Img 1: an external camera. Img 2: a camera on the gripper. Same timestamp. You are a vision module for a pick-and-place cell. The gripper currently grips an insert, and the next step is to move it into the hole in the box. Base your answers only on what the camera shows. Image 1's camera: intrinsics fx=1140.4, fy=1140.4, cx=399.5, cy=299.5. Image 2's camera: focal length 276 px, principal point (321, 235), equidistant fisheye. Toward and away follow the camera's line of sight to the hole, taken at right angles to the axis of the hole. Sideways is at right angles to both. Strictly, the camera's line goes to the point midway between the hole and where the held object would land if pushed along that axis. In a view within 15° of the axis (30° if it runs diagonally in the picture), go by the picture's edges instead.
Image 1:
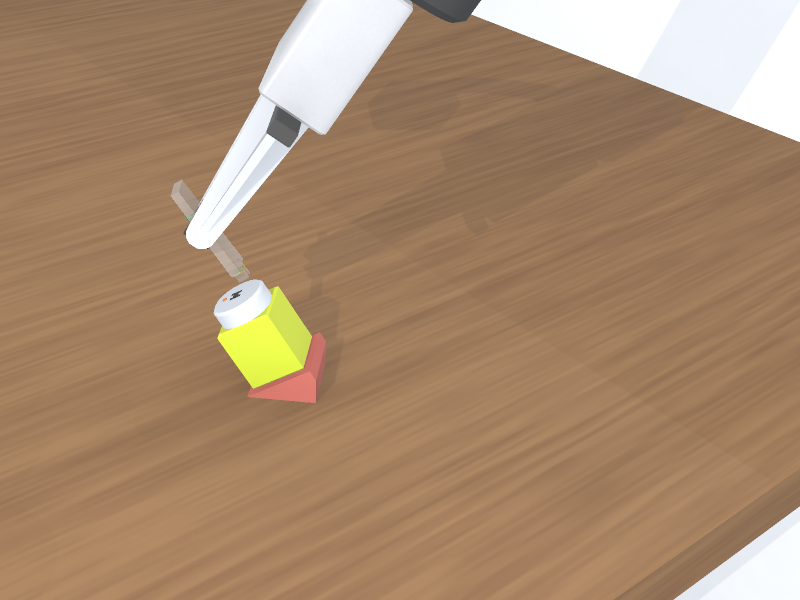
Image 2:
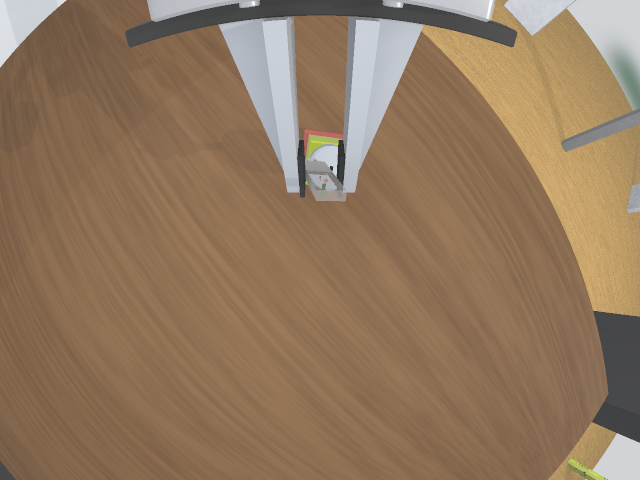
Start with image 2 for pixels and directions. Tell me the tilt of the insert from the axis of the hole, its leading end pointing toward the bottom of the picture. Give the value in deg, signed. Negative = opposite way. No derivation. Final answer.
-1
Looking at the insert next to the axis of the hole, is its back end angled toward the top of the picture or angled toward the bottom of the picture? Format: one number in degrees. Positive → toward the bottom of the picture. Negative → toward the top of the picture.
1
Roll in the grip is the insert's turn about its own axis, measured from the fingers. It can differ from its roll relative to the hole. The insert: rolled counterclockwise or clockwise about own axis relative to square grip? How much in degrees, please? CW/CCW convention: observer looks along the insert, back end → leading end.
4 degrees clockwise
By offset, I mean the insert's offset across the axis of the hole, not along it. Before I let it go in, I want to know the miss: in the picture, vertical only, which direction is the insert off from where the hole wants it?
Up
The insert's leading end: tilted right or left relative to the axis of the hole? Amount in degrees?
6 degrees left
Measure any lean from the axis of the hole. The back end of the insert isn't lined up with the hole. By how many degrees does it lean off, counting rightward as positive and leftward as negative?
+6°
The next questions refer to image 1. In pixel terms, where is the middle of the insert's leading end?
(244, 277)
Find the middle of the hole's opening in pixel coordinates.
(235, 295)
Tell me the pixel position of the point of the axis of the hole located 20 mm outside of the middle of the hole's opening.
(209, 256)
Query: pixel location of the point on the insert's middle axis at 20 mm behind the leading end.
(217, 242)
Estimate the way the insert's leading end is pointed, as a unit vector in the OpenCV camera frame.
[0.48, 0.71, 0.51]
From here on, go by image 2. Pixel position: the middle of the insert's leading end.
(311, 162)
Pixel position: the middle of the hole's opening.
(327, 170)
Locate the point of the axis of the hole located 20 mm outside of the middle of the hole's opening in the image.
(331, 181)
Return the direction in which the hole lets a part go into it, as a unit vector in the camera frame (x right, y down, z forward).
[-0.07, -0.46, 0.89]
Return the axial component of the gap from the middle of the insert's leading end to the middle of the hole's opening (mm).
1.9
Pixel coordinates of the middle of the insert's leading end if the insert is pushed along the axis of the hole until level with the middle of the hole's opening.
(310, 162)
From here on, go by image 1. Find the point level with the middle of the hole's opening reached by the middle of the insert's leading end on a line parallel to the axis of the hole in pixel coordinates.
(247, 280)
